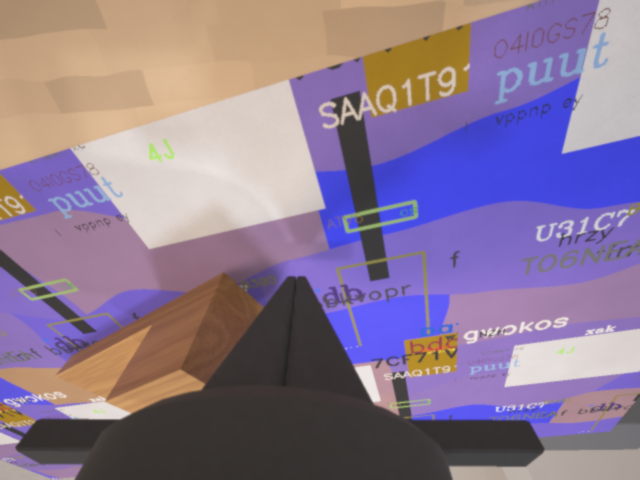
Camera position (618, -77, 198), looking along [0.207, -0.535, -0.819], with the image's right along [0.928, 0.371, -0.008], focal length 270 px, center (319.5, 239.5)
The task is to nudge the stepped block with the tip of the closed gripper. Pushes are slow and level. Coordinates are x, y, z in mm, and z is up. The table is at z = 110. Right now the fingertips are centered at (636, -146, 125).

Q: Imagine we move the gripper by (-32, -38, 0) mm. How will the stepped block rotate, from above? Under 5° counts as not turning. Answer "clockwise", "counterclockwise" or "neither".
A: counterclockwise

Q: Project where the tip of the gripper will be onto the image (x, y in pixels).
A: (195, 323)

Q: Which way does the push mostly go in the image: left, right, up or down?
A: left

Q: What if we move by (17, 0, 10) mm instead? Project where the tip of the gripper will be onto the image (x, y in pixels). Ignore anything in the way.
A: (339, 316)

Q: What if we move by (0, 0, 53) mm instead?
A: (277, 462)
